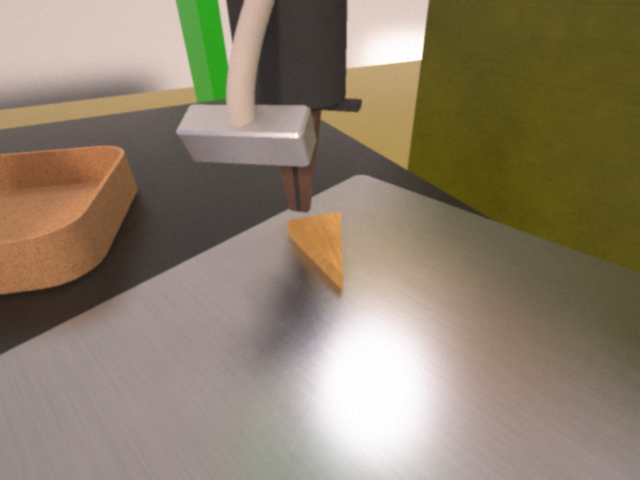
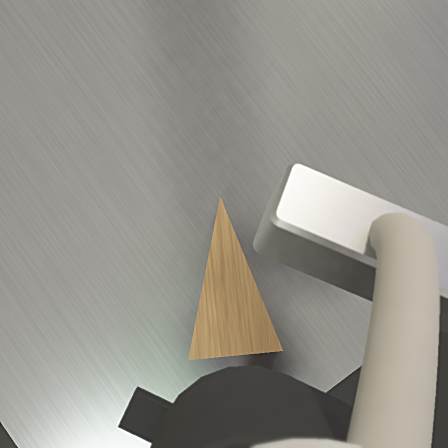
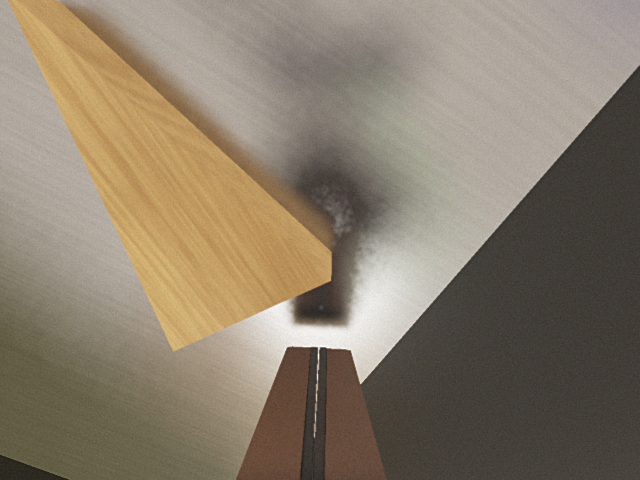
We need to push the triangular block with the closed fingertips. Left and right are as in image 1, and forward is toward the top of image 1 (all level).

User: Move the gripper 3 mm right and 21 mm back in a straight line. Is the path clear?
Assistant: No
